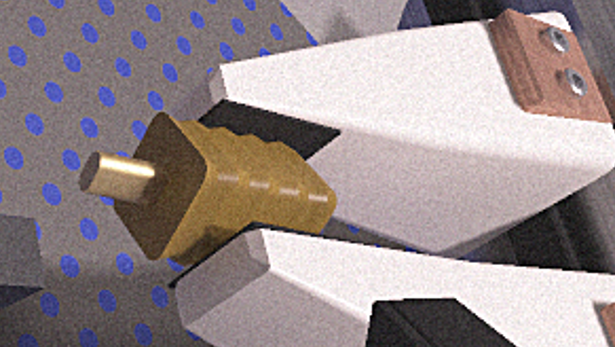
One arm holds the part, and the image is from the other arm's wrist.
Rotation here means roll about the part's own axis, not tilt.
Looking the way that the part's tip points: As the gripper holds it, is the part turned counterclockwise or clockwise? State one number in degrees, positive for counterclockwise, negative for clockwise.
-26
